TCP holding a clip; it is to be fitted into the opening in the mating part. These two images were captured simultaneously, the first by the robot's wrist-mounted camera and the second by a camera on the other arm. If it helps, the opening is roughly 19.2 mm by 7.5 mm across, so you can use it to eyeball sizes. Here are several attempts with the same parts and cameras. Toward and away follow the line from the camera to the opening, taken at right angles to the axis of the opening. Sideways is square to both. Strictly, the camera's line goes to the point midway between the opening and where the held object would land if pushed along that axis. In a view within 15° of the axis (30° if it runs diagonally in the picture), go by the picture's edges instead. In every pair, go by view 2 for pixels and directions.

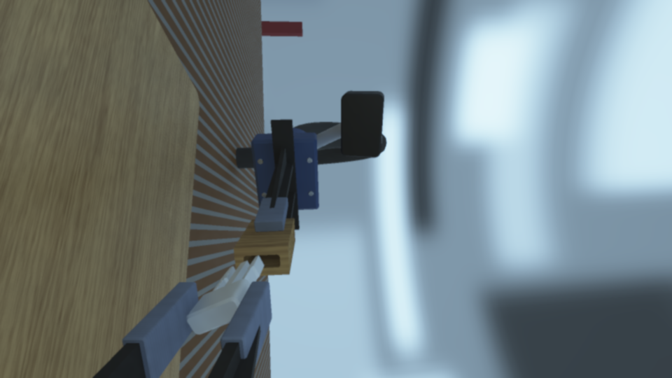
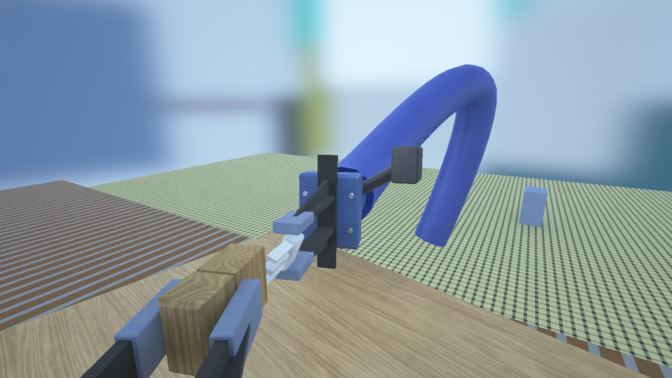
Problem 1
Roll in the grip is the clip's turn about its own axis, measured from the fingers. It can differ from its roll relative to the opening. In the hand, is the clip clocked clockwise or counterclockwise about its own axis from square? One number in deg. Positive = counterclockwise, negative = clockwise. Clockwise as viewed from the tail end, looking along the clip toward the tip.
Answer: 23.1

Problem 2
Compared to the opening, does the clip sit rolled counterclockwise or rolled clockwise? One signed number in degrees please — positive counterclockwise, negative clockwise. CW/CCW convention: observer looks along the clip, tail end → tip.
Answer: 23.1

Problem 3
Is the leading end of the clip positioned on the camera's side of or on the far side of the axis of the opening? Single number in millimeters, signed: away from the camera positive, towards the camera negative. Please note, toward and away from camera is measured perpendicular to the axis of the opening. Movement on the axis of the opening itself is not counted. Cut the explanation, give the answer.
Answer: 2
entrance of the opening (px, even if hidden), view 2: x=249, y=272

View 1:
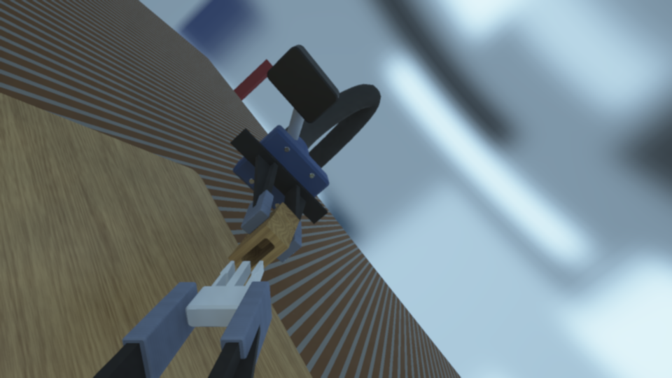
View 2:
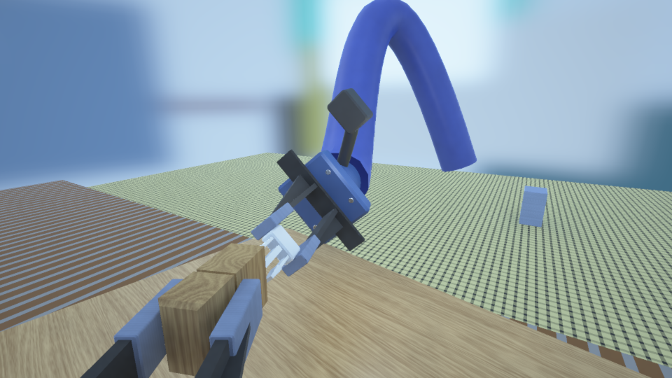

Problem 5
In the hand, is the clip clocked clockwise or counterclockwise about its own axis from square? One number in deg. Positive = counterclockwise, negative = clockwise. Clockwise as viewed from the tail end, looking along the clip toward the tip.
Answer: -0.2

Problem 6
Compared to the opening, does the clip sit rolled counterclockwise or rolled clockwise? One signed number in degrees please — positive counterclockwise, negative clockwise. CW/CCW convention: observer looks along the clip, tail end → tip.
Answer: -40.1

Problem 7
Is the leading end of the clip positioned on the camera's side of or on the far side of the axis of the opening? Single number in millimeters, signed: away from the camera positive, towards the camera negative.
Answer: 3
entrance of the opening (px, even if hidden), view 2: x=249, y=272

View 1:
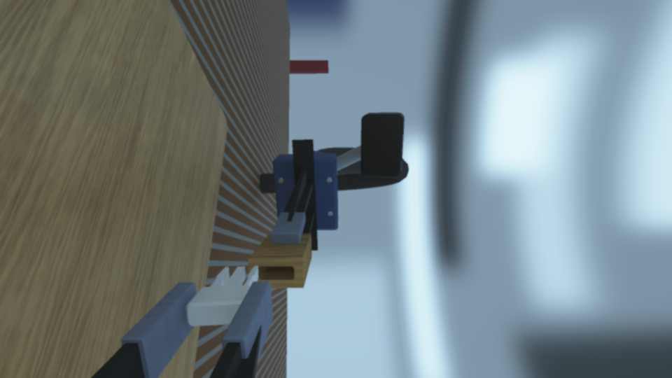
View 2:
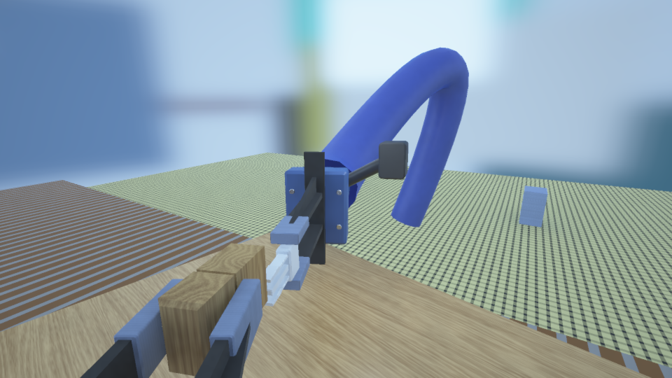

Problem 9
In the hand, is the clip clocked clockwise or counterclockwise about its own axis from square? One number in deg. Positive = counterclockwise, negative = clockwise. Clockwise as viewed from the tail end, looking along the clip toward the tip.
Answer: 0.0

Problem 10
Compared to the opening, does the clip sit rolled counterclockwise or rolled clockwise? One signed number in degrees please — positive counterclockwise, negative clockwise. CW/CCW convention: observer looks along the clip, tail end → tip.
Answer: 0.0

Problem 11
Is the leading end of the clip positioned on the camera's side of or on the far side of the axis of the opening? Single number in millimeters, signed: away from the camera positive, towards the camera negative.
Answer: 9
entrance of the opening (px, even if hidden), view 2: x=249, y=272

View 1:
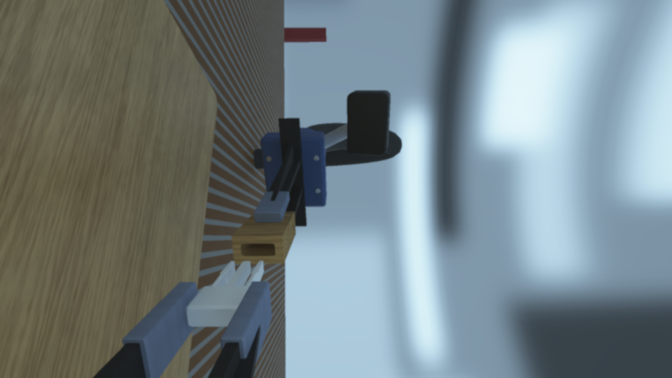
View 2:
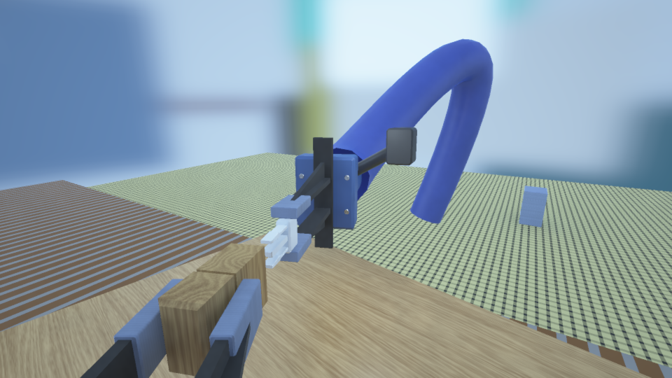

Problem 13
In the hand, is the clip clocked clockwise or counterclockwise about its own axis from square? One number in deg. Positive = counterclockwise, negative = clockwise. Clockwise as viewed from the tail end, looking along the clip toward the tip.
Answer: 0.0

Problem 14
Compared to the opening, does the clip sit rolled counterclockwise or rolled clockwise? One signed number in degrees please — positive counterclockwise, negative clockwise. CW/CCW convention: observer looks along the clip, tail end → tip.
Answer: 0.0

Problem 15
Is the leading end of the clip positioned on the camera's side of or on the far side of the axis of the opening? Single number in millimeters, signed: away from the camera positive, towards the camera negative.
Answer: 0
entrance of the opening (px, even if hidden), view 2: x=249, y=272

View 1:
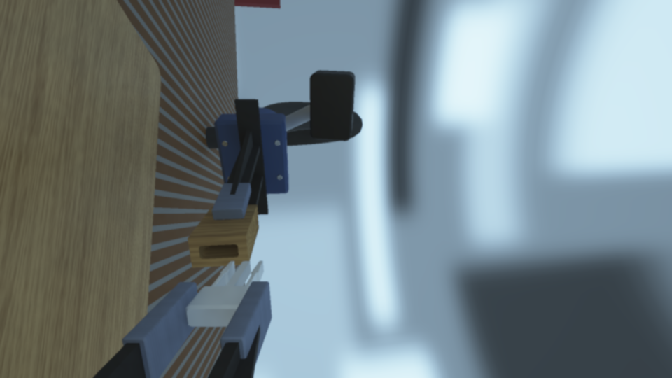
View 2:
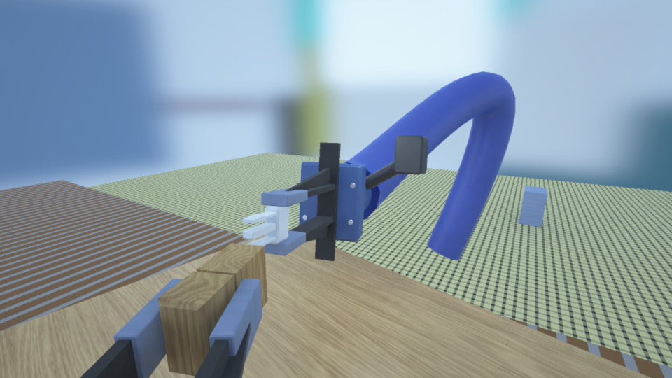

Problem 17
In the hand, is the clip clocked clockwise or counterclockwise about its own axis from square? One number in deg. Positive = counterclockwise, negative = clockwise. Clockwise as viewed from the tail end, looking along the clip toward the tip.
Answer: 0.0

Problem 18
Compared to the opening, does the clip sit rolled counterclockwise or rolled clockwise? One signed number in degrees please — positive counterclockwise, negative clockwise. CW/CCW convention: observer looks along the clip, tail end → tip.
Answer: 1.1
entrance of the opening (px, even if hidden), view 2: x=249, y=272

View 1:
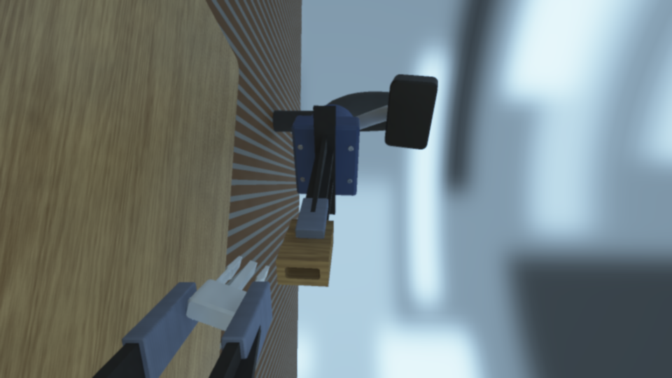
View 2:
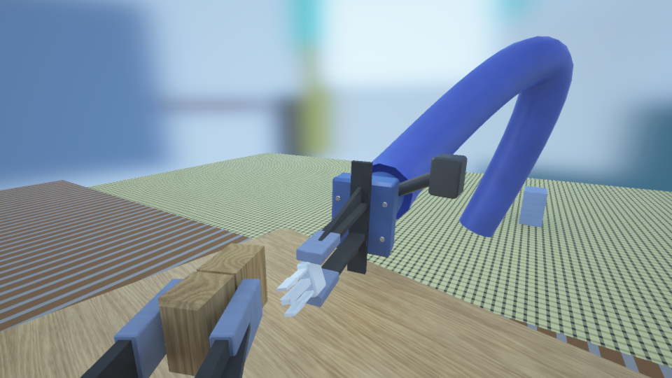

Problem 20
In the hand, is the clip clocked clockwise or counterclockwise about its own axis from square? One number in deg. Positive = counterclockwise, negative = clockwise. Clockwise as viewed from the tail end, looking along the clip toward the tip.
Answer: -19.5

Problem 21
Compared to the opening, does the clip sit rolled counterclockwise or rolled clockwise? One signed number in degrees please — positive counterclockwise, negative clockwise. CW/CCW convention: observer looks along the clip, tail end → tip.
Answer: -16.9

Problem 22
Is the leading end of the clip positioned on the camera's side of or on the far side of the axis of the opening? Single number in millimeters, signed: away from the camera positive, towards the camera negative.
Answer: 11
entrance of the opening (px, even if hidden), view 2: x=249, y=272
